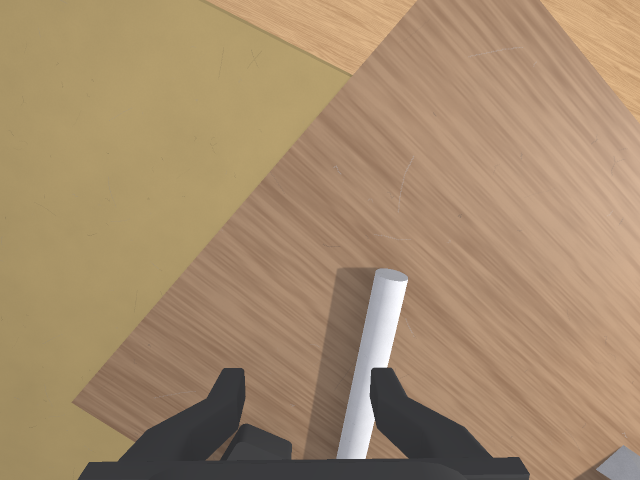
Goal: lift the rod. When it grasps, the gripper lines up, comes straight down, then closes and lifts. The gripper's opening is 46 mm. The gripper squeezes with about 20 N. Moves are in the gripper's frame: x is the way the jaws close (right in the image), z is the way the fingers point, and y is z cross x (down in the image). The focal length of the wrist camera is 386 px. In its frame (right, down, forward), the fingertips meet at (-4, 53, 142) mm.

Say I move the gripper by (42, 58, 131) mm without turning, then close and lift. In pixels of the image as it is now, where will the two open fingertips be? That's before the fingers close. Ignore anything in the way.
(334, 336) and (396, 336)

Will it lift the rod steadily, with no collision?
Yes.
